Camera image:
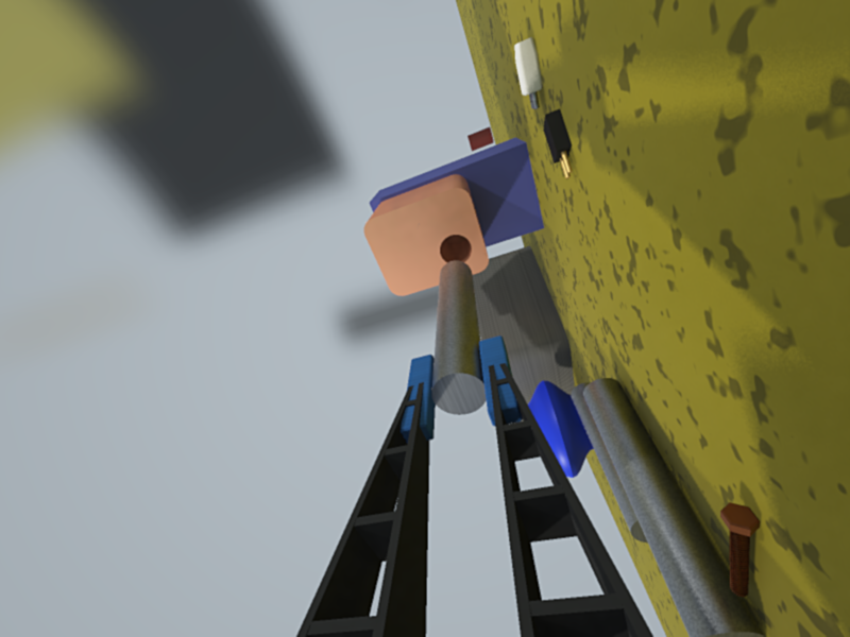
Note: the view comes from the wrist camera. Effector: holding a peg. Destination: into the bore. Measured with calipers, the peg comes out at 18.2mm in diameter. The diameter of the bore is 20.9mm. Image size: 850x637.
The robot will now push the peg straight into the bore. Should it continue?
Yes. It's lined up and straight, so guide it straight in.
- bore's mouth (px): [455, 250]
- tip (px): [455, 275]
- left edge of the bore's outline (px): [439, 251]
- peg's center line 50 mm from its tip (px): [457, 322]
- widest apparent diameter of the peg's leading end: 33 px
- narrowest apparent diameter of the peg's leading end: 30 px
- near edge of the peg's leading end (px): [455, 260]
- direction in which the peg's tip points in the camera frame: [0.06, -0.51, 0.86]
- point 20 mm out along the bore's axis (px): [456, 261]
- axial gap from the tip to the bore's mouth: 39.7 mm
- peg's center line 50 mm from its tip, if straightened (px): [457, 322]
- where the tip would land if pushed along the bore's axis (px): [455, 251]
